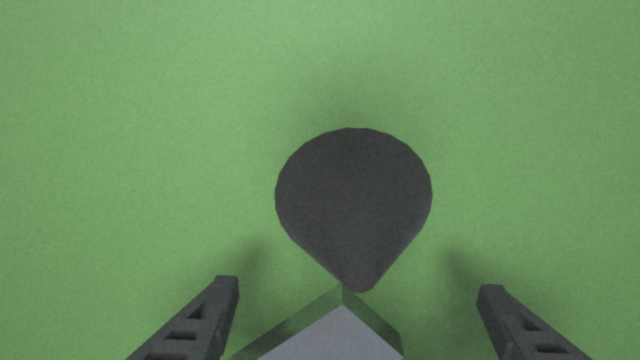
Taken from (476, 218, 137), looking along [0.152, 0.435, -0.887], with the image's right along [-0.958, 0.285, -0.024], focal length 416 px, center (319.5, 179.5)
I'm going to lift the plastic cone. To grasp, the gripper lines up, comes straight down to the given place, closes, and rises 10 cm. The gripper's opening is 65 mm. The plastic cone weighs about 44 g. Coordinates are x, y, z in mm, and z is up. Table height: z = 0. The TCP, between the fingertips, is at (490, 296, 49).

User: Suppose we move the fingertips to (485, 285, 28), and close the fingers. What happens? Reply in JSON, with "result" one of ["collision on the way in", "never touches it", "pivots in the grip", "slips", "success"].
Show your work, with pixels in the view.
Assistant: Open fingertips: (254, 208) and (467, 214)
Their height above the table: 28 mm
Way in: clear.
The fingers overlap it by 6 mm from their tips.
They meet a corner or a slope.
That's too steep for friction to hold.
Answer: {"result": "slips"}

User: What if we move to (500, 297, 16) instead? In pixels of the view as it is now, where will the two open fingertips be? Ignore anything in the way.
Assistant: (231, 227) and (419, 233)

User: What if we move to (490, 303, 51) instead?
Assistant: (247, 308) and (482, 316)
